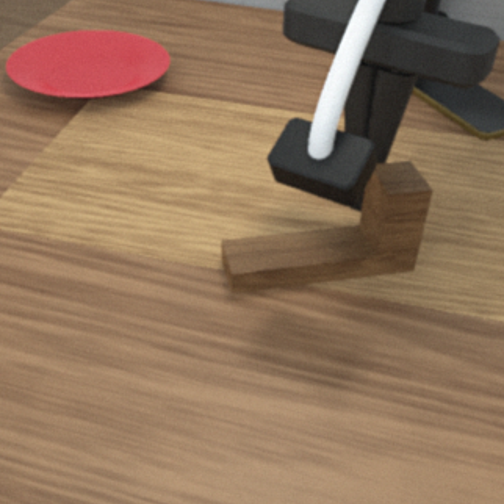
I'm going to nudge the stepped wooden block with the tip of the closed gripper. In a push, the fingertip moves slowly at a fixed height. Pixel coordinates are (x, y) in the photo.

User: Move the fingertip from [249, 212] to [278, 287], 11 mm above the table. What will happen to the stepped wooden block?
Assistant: It slides, and turns counterclockwise by about 35° (seen from above).
